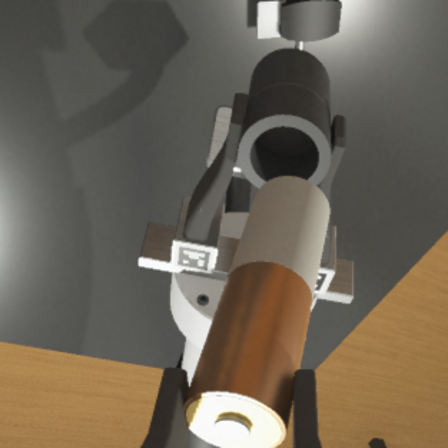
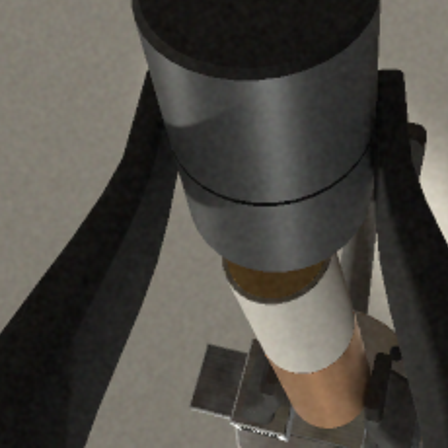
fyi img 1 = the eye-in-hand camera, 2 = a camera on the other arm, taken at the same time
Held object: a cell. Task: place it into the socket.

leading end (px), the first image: [291, 208]
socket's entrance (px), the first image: [284, 157]
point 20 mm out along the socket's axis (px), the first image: [281, 197]
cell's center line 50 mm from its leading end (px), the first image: [254, 346]
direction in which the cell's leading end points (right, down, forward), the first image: [0.18, -0.73, 0.66]
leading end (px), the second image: [276, 248]
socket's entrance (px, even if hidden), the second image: [280, 183]
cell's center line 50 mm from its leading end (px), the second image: [317, 351]
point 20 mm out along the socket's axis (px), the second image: [287, 243]
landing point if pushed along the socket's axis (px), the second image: [265, 165]
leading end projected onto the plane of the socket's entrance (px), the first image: [295, 150]

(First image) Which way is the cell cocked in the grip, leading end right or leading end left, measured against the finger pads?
right

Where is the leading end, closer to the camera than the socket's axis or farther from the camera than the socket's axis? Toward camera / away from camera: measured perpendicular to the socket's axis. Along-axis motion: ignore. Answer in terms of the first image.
closer

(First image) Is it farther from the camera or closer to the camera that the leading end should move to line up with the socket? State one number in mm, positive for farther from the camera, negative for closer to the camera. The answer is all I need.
2.8

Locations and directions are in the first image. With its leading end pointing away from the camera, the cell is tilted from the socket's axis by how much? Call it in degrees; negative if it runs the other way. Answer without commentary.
0.3

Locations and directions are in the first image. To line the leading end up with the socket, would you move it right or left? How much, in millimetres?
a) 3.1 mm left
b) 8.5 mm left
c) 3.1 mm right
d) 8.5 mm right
a

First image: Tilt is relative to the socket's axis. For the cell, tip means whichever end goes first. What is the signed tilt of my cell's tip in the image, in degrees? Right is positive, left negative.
7.3°

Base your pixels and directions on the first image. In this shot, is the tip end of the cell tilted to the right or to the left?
It's tilted to the right.
